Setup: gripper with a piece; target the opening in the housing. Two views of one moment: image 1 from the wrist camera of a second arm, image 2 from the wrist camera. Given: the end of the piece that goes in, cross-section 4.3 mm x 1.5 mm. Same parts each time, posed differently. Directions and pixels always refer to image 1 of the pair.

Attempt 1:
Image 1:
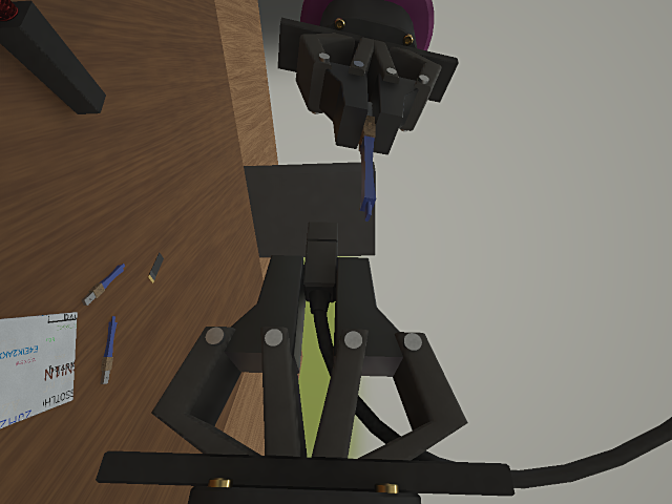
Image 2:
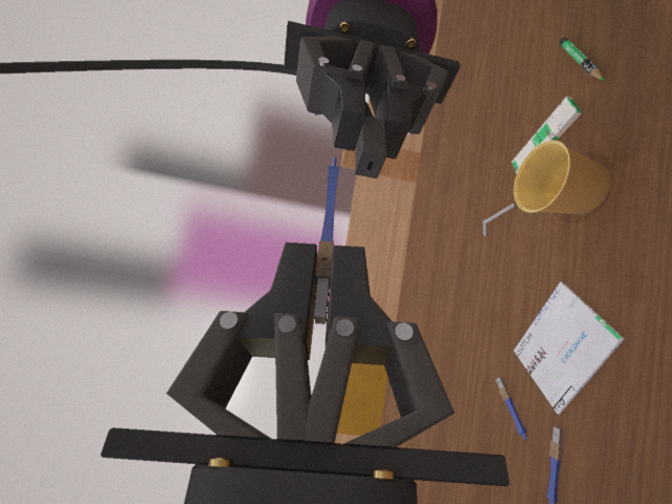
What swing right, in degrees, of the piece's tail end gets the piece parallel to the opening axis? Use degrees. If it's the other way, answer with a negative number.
0

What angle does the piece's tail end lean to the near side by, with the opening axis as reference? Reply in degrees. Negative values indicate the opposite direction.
-2

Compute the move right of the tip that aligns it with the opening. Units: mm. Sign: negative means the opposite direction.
-15.5

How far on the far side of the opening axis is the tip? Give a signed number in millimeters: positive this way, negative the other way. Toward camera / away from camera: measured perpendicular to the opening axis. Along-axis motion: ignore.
-3.1
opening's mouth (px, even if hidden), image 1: (323, 233)

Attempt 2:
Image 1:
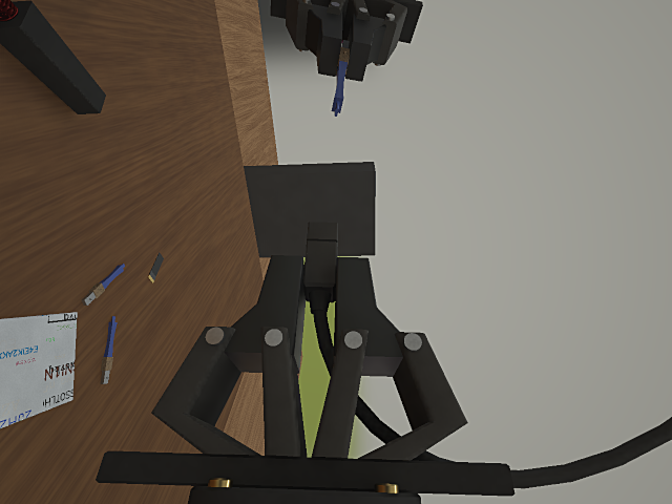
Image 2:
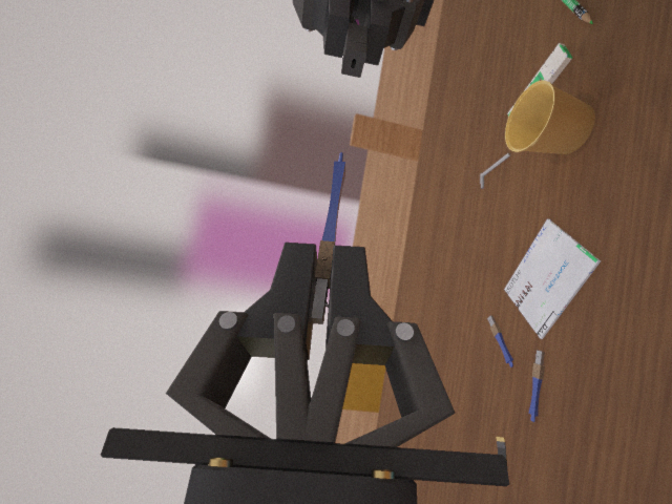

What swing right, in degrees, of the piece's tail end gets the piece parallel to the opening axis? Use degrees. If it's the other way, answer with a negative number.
-3

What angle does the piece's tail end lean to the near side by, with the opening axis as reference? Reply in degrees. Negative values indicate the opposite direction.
-4

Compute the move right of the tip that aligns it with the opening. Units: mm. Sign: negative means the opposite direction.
-2.4

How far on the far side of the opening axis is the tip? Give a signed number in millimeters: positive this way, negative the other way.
-2.2
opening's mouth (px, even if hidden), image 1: (323, 233)

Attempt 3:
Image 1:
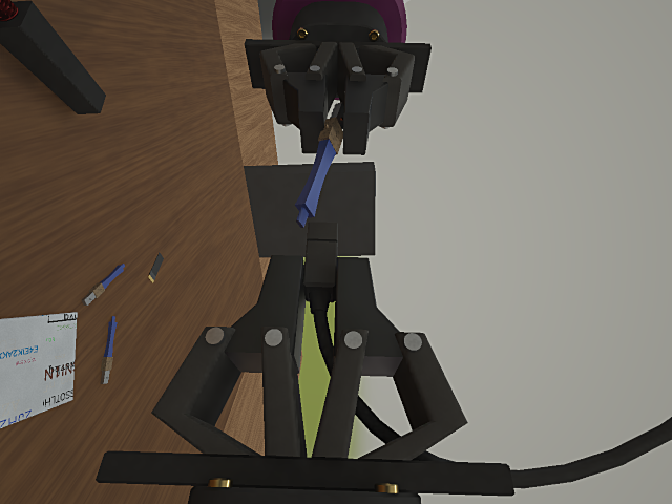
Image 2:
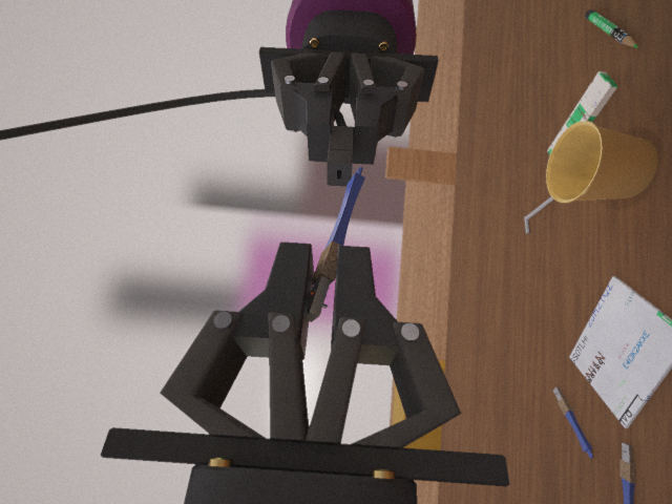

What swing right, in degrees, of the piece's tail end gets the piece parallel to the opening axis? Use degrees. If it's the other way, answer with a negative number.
-11

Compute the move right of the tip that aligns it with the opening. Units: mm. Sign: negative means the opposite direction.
8.5

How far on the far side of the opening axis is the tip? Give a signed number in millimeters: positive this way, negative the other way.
-2.9
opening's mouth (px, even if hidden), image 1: (323, 233)

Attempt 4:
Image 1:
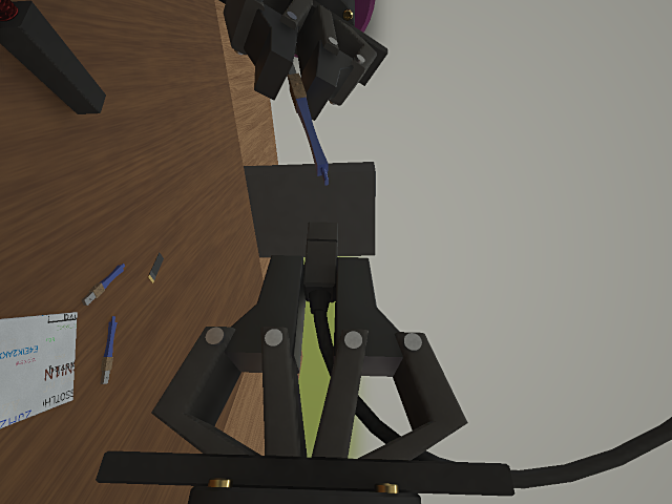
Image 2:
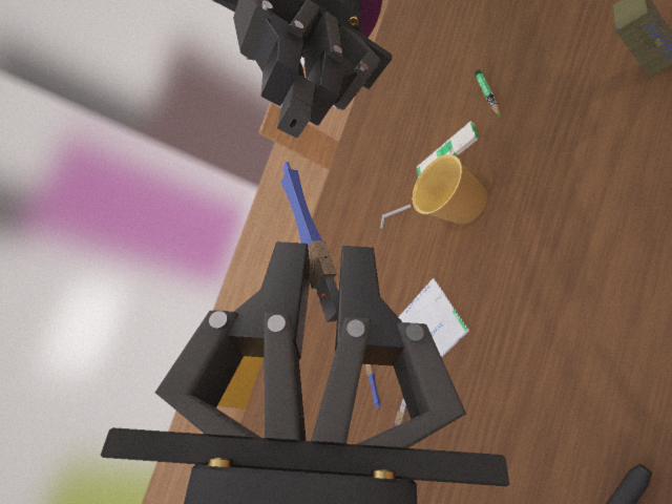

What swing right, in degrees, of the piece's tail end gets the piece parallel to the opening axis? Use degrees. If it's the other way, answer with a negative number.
19

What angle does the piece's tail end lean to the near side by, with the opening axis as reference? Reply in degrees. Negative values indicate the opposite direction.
10

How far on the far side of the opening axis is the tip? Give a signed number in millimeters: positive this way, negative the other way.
0.0
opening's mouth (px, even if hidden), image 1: (323, 233)
